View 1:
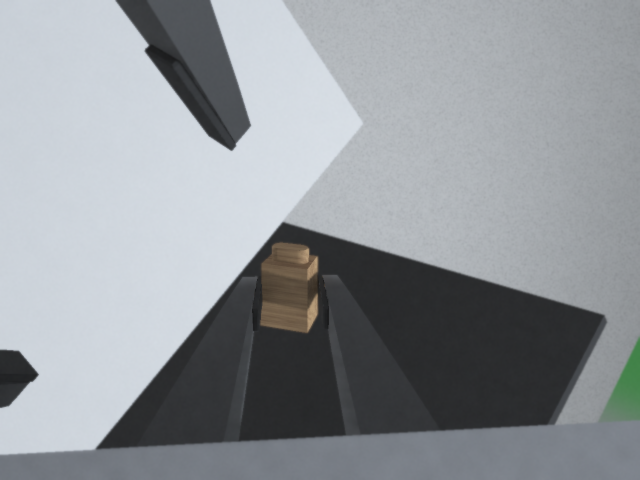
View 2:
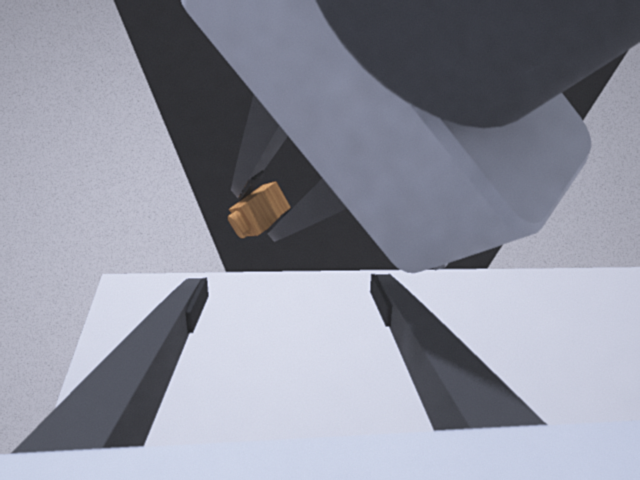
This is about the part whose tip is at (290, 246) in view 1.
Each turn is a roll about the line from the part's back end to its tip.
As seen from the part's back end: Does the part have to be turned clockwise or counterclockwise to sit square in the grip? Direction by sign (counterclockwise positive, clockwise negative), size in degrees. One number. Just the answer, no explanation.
-19

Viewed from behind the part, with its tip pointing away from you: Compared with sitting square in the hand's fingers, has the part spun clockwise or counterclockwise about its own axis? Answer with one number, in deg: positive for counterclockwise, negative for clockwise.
19

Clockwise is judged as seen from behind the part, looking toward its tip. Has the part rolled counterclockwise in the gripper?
Yes

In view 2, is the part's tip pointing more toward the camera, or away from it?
Toward

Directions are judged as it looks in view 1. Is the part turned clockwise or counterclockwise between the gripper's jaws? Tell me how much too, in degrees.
Clockwise, 19 degrees
